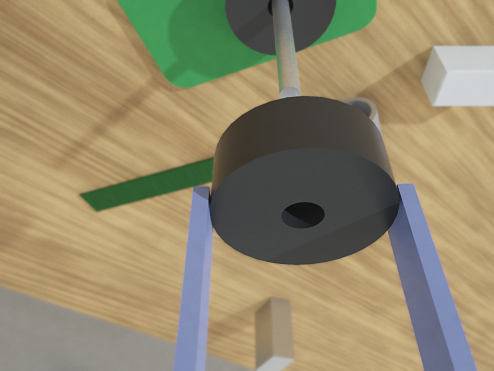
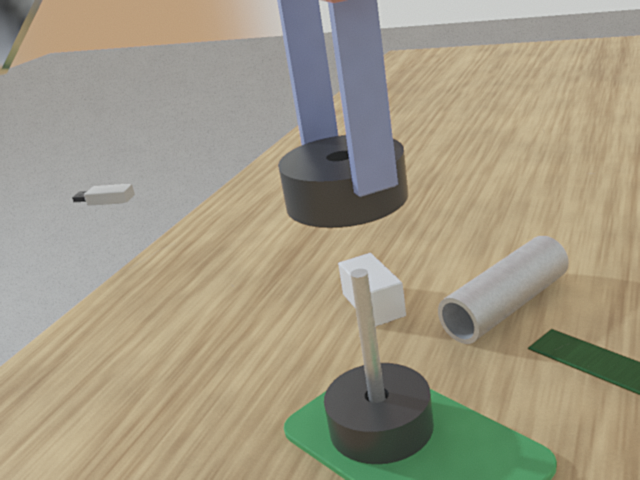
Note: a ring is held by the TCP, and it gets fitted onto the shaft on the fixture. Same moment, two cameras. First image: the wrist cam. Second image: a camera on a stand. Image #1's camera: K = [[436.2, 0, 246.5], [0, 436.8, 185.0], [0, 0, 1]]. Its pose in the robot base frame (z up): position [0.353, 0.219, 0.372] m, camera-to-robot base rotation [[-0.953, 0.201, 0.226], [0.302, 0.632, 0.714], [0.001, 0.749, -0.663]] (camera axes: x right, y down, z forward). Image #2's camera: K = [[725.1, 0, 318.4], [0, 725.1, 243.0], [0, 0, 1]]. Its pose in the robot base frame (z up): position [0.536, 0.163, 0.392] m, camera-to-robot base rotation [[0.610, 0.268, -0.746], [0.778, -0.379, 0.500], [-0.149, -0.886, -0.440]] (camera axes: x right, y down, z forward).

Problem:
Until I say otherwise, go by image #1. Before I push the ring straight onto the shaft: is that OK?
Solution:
Yes. It's lined up and straight, so slide it straight on.
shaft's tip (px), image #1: (290, 95)
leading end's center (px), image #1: (298, 163)
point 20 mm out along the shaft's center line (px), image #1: (295, 145)
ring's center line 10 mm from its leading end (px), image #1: (301, 196)
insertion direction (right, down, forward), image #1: [0.00, -0.75, 0.66]
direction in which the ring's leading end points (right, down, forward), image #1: [0.01, -0.75, 0.66]
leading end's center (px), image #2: (346, 200)
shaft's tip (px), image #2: (359, 272)
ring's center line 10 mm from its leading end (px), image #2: (342, 172)
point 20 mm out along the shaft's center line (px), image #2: (351, 219)
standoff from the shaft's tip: 27.0 mm
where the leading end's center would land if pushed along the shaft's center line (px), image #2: (357, 273)
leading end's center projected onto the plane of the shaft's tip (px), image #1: (290, 93)
